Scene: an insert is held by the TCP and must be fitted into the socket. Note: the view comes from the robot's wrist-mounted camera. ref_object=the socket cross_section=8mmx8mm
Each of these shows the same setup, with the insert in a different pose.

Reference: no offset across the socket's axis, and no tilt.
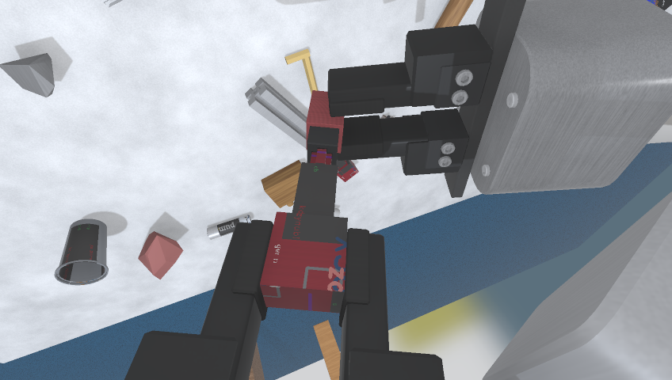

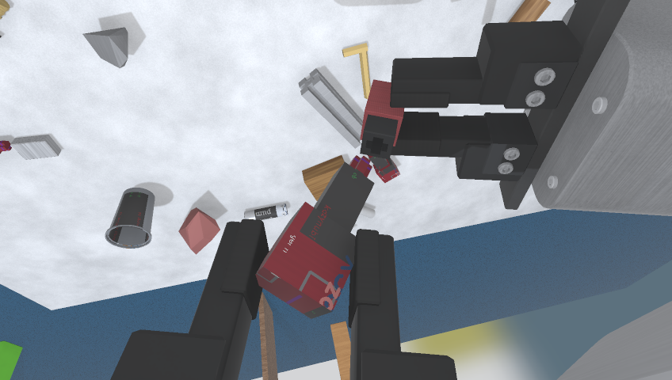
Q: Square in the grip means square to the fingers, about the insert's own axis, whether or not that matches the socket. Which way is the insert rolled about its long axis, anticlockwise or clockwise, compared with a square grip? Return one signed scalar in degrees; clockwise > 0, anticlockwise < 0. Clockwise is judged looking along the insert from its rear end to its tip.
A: 23
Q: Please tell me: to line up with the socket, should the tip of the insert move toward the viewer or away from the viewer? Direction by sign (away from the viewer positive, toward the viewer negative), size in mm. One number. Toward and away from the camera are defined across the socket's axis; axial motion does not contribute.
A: -6
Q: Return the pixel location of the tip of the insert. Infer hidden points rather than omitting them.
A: (362, 163)
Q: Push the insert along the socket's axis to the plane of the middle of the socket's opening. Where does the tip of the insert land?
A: (364, 155)

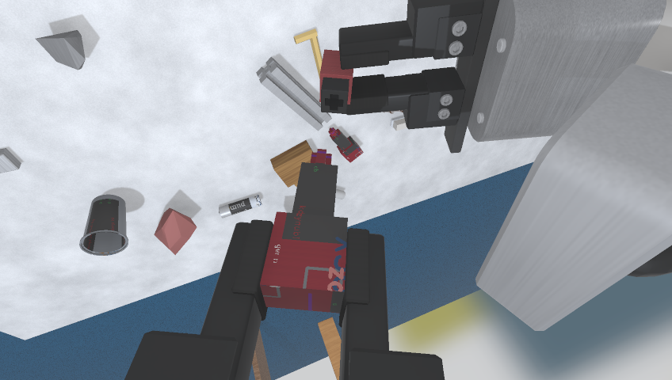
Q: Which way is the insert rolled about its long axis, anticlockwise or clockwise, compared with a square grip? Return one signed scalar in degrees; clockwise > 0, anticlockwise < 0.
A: 0
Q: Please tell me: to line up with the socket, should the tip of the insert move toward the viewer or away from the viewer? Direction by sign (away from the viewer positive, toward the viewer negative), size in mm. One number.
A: -4
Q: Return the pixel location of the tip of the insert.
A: (321, 156)
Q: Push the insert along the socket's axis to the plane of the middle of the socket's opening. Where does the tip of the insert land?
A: (327, 110)

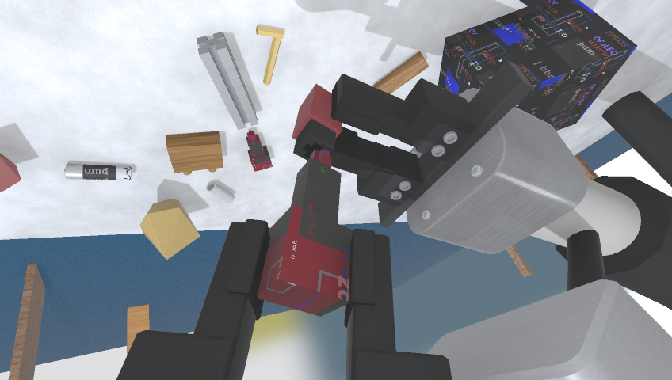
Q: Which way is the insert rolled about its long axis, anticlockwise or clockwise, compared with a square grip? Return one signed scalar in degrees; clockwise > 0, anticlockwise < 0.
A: 30
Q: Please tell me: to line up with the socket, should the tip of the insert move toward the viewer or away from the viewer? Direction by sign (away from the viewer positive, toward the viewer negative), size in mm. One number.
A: -1
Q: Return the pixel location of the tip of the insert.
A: (321, 156)
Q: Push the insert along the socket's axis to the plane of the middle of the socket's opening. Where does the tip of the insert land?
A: (321, 155)

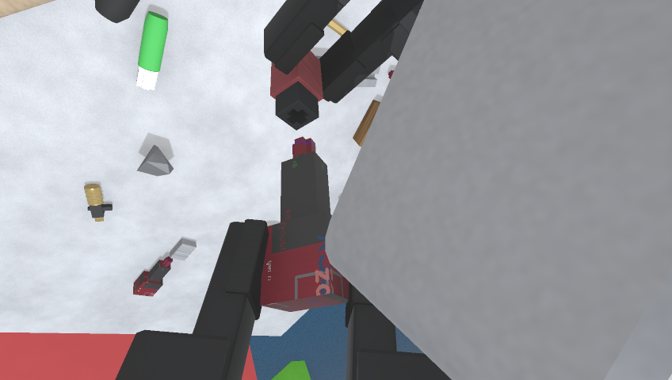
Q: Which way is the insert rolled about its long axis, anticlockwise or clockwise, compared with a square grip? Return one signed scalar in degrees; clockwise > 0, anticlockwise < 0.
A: -27
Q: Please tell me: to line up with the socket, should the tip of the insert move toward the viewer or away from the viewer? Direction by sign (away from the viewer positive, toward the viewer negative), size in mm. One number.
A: -3
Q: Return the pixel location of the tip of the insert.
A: (303, 143)
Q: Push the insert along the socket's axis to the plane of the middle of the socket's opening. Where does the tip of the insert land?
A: (303, 121)

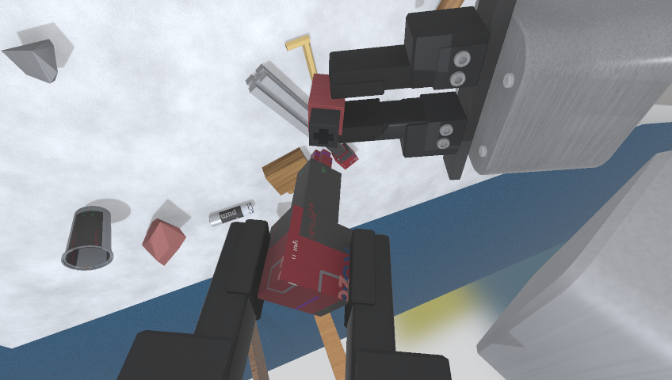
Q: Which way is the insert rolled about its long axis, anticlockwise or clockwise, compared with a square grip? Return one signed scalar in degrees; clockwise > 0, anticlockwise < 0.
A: 31
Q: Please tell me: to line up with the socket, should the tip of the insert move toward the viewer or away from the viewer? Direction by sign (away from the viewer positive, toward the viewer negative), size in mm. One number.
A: -2
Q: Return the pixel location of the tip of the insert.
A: (321, 156)
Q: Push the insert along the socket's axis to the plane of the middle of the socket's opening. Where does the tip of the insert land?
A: (323, 141)

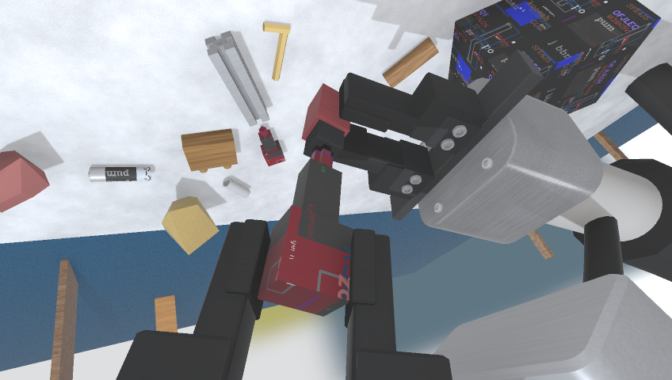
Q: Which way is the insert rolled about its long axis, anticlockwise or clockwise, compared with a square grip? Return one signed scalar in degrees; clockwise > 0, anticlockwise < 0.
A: 27
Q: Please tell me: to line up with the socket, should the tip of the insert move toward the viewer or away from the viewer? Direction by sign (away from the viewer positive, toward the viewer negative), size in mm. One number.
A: 0
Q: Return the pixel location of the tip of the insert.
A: (322, 156)
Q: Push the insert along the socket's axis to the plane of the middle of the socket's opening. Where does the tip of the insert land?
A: (323, 152)

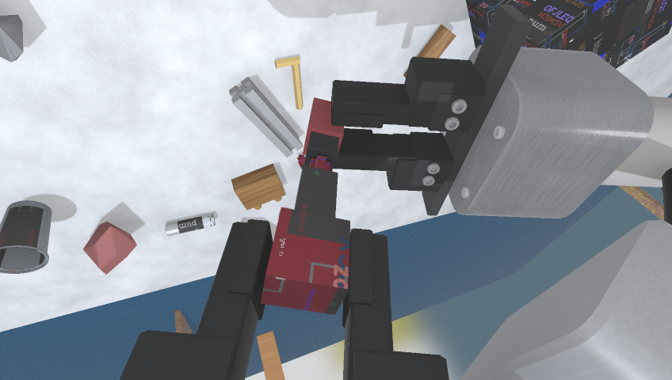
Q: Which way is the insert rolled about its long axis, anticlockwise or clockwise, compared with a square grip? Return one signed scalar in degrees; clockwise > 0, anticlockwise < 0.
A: 10
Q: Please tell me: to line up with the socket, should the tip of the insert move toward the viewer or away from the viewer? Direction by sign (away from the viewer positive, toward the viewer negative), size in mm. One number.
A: 0
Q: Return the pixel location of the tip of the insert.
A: (320, 163)
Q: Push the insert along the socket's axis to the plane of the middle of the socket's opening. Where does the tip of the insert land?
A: (320, 161)
